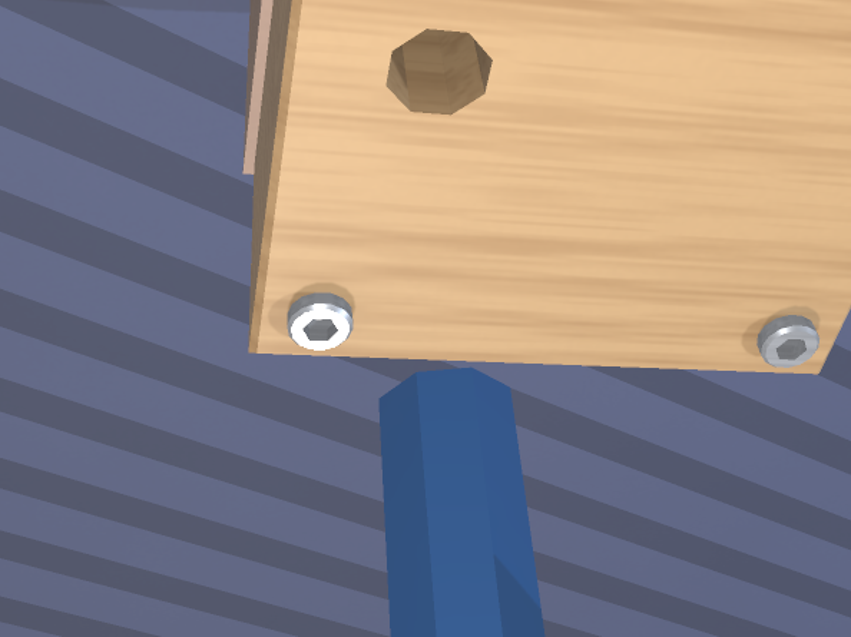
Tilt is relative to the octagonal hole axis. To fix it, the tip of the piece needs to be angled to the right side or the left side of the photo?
It needs to be angled to the left side.
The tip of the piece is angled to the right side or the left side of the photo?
It is angled to the right side.
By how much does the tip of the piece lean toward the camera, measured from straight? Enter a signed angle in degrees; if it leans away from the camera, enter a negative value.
5°
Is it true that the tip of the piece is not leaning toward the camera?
No
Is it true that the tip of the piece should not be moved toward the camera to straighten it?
Yes
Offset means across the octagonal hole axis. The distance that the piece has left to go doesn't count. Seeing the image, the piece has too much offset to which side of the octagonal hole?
The left
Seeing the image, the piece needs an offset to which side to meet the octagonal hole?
The right
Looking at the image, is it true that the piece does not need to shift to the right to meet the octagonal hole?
No
